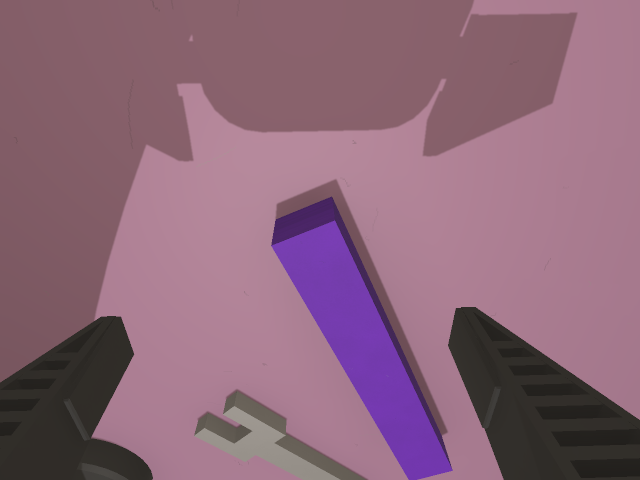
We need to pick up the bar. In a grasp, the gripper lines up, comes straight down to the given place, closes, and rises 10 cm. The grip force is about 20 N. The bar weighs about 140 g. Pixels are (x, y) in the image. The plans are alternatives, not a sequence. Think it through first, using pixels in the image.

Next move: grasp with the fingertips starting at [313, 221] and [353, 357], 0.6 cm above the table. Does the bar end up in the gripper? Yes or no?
Way in: a finger hits the bar at [329, 236].
Answer: No

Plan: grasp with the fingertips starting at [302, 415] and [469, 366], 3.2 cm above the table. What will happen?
Way in: clear.
Between the pads: nothing. They close 0.7 cm short of it.
Answer: The fingers miss it, and close on air.
